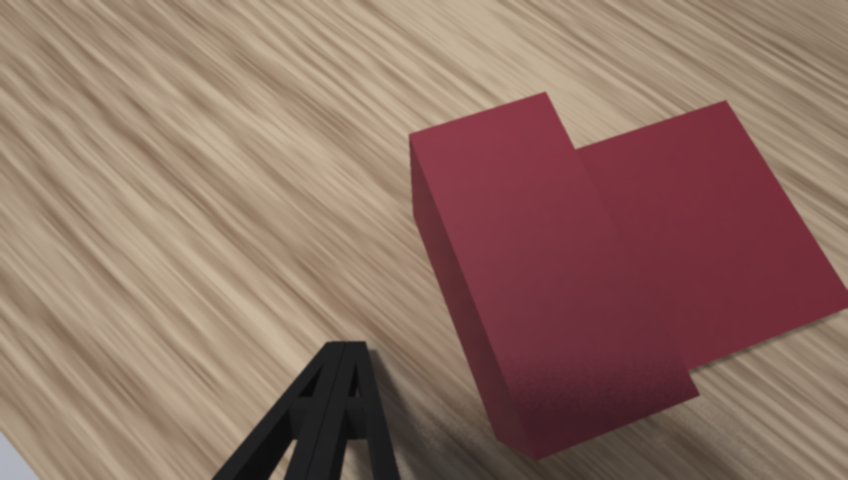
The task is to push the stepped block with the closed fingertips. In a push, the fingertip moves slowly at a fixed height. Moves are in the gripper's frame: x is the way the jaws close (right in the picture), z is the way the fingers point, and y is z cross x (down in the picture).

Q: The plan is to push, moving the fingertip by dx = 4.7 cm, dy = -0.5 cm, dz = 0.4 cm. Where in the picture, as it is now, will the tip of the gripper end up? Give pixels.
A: (550, 323)

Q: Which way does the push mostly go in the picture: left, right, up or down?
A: right

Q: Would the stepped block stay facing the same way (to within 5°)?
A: No
